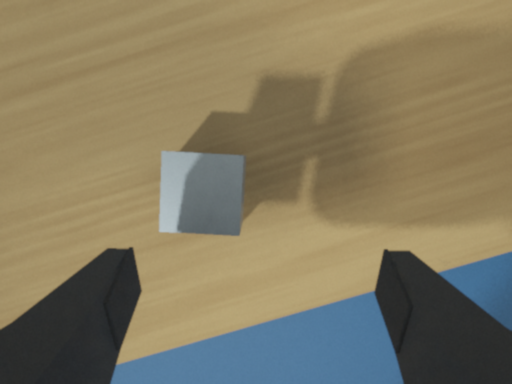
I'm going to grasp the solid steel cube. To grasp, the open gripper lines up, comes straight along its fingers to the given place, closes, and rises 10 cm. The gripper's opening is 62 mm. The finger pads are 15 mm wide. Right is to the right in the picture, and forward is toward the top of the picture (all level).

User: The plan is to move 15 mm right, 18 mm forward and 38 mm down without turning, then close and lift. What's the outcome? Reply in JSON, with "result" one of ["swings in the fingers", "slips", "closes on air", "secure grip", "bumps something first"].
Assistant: {"result": "bumps something first"}

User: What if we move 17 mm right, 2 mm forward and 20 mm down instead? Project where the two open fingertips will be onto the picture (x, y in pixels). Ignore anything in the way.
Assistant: [211, 245] and [413, 247]
